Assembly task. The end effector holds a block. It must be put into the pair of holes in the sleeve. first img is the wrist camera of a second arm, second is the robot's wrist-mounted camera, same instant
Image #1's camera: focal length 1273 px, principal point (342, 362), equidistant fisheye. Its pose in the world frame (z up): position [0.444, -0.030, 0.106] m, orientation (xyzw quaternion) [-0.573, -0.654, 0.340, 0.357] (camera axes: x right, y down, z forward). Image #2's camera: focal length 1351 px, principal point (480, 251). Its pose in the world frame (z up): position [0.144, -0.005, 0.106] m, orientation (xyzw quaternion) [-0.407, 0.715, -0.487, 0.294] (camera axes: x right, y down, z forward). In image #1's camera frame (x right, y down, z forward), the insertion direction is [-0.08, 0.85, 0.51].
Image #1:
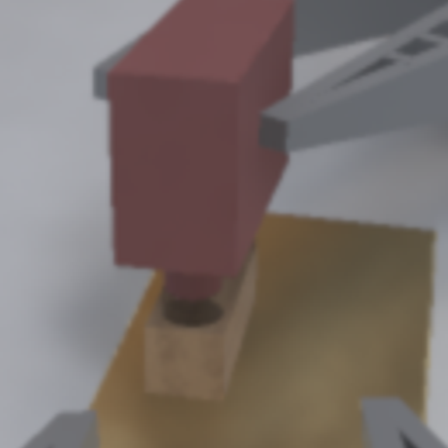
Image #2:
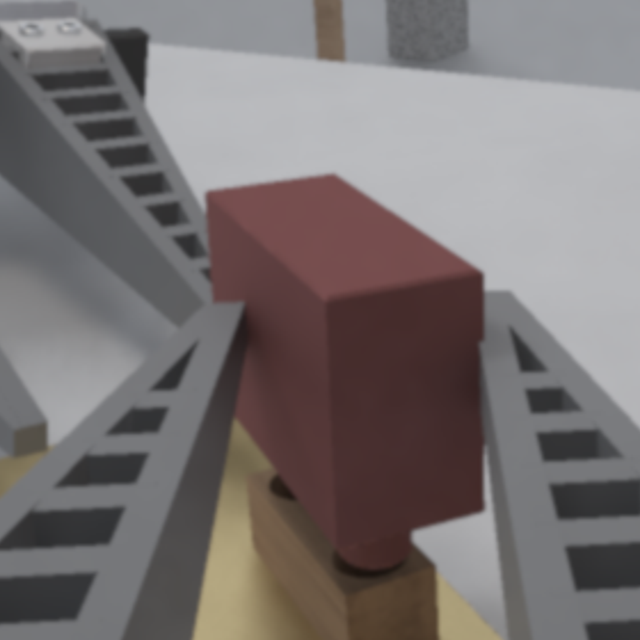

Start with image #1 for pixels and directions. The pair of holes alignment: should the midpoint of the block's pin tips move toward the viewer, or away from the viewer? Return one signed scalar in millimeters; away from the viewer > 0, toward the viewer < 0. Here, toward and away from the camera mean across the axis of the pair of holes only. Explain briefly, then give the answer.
Image #1: lower end at (208, 258), pair of holes at (204, 280)
Image #2: lower end at (343, 511), pair of holes at (335, 517)
Let g be the gap along the axis, d the offset away from image #1's camera, and s the offset to the right in image #1
s ≈ 0.5 mm
In image #1 it looks 3.4 mm out along the axis: 0.89 g + 0.46 d = 3.4
In image #2 it looks 0.6 mm out along the axis: 0.85 g - 0.44 d - 0.27 s = 0.6
Solving: g = 2.3 mm, d = 2.9 mm
Answer: -2.9

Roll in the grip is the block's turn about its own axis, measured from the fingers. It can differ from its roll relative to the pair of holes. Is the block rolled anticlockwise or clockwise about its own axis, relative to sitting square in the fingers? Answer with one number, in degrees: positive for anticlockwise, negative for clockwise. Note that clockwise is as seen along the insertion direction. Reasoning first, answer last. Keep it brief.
Across its lower end, its midline runs from (182, 255) to (235, 261)
Square in the fingers, that would run from (187, 251) to (230, 265)
So it's rolled about 24° anticlockwise
Answer: 24

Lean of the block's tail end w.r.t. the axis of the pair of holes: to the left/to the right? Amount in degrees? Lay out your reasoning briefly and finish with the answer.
Lower end at (208, 258)
30 mm back along its center line: (209, 68)
If it were straight, that would be at (216, 68)
The difference has a component of 6.5 px to the left
At about 7.11 px/mm, that's 6.5 / 7.11 = 0.9 mm
Its tail end leans asin(0.9 / 30) = 2° that way, so its lower end points to the right
Answer: Left, 2°

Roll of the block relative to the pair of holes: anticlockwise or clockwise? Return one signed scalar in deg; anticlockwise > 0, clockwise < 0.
-3

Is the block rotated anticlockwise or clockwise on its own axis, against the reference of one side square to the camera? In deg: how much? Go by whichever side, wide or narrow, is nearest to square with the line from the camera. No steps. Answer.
Clockwise, 13°
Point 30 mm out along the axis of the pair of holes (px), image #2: (319, 289)
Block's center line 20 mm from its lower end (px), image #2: (337, 358)
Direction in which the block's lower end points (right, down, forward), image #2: [0.01, 0.94, 0.33]
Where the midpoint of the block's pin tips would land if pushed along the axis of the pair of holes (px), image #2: (344, 528)
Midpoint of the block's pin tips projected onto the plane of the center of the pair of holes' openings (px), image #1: (208, 271)

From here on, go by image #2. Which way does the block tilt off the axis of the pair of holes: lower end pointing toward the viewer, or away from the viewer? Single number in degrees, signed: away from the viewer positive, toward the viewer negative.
-1

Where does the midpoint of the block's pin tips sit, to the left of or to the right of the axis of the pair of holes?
Right

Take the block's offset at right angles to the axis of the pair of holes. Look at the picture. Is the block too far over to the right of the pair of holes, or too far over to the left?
right
